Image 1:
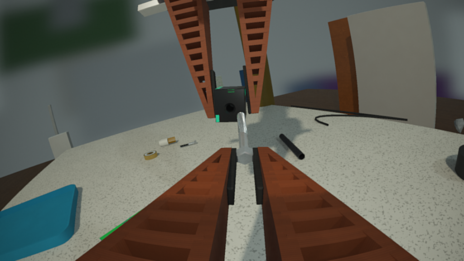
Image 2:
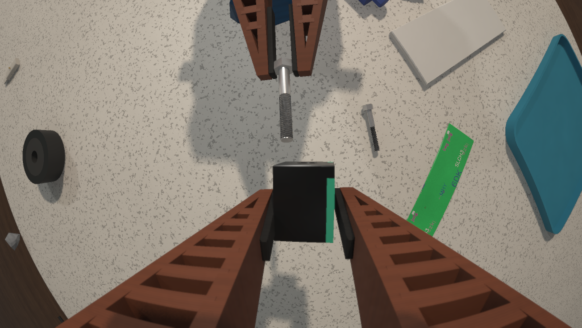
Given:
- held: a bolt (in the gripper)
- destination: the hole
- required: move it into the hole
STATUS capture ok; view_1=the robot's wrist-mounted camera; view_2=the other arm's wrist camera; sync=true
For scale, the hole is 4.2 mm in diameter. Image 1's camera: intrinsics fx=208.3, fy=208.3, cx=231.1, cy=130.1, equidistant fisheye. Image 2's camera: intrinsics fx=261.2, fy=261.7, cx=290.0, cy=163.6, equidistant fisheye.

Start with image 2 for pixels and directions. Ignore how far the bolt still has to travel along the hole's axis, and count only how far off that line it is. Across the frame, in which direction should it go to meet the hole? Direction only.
right
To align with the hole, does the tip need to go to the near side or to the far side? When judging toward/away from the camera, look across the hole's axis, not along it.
near side
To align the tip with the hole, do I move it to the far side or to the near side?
near side
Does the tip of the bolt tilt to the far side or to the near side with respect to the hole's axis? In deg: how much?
near side, 21.8°
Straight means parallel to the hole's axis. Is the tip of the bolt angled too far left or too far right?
Too far right
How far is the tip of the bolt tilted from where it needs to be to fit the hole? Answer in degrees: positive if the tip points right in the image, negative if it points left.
+2.7°
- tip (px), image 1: (241, 115)
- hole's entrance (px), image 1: (229, 108)
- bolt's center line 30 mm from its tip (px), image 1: (244, 158)
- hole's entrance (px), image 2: (307, 162)
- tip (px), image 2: (286, 140)
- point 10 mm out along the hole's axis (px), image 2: (306, 128)
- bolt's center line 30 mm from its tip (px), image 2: (283, 63)
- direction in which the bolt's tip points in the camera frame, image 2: [0.05, 0.95, -0.31]
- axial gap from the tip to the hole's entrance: 6.6 mm
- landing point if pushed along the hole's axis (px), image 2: (287, 162)
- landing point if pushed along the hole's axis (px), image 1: (241, 112)
